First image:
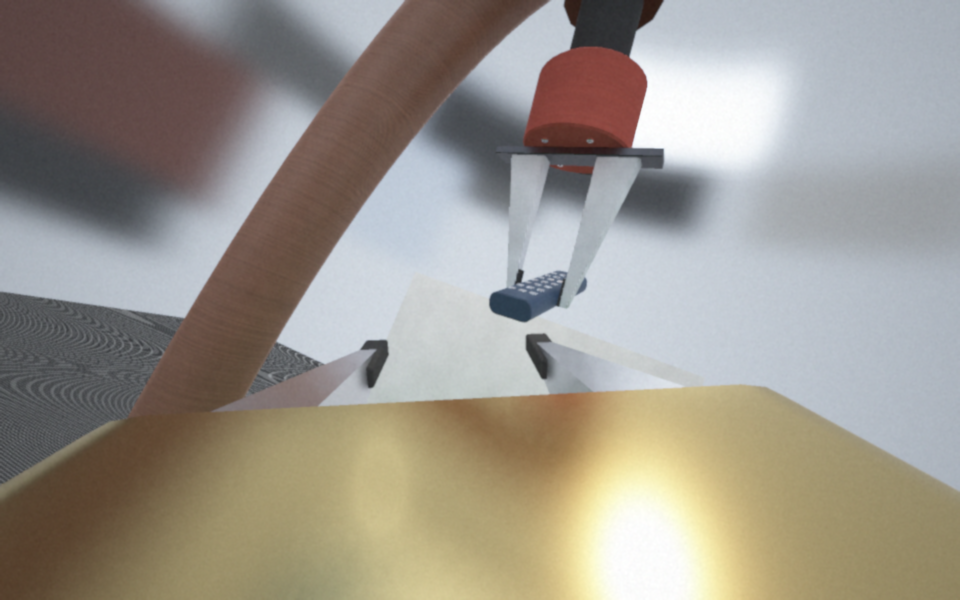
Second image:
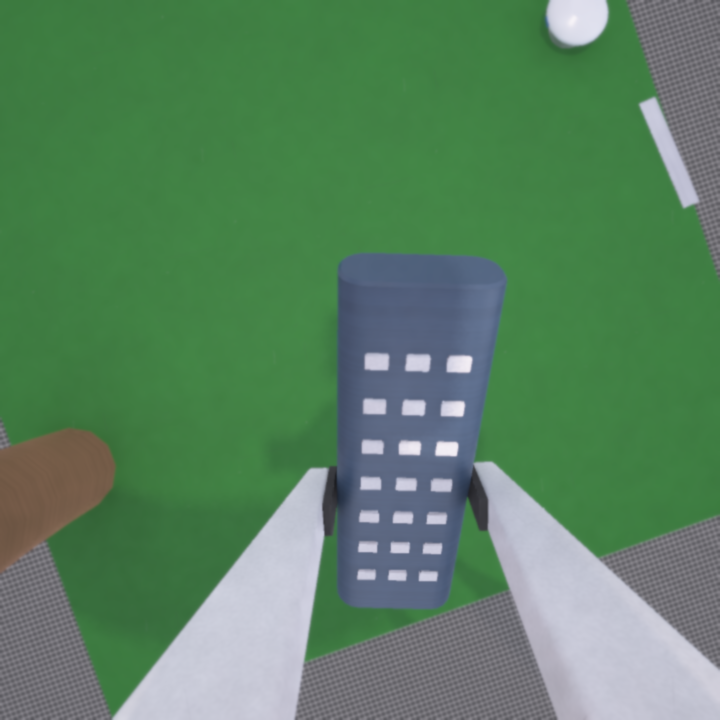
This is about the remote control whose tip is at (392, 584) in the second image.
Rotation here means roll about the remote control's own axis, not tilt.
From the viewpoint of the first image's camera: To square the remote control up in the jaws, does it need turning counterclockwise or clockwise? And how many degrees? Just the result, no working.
0°
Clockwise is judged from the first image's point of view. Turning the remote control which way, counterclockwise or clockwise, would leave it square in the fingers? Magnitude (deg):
0°
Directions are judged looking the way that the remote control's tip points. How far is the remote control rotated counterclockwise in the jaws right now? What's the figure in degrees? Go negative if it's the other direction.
0
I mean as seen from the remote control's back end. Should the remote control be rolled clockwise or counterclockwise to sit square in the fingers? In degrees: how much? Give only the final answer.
0°
